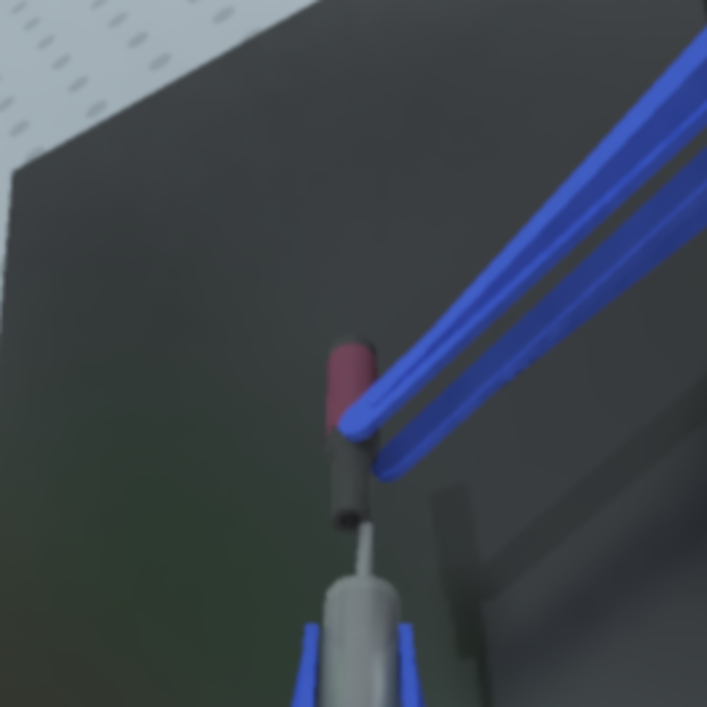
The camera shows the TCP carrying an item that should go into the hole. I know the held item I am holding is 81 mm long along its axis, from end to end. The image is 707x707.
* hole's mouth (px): (351, 521)
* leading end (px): (367, 527)
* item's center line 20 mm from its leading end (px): (363, 604)
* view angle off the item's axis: 45°
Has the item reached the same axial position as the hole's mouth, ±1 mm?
yes
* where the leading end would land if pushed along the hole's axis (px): (367, 527)
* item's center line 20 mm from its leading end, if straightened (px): (368, 606)
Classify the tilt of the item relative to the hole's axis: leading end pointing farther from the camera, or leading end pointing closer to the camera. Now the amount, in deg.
2° farther
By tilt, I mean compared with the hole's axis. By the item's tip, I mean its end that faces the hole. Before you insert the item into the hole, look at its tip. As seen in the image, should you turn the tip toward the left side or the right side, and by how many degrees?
The left side, 3 degrees
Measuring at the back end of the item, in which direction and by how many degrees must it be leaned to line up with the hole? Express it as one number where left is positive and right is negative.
-3°
